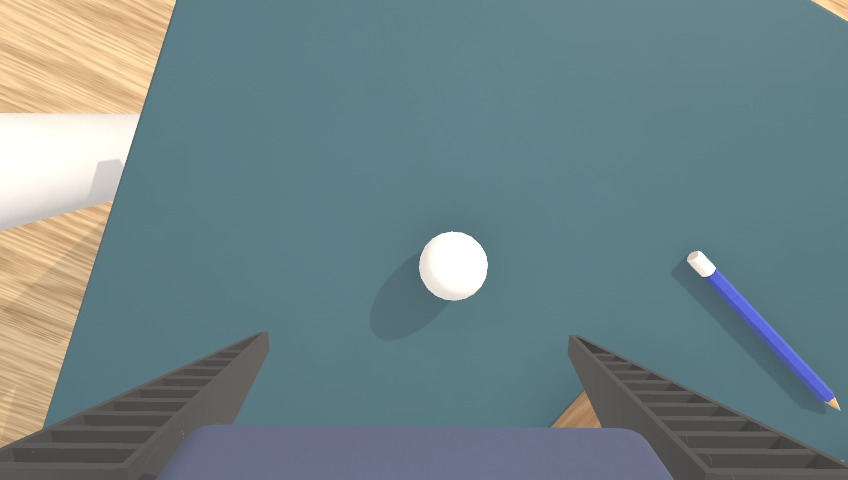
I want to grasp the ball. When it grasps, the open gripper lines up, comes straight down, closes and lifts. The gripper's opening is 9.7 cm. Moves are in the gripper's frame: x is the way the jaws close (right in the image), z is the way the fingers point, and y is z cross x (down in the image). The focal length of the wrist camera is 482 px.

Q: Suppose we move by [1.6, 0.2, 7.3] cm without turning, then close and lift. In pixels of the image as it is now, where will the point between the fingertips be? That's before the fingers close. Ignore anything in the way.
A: [453, 277]

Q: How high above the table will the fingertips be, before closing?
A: 1.9 cm

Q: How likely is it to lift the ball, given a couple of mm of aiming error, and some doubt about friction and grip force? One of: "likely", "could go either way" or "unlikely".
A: likely
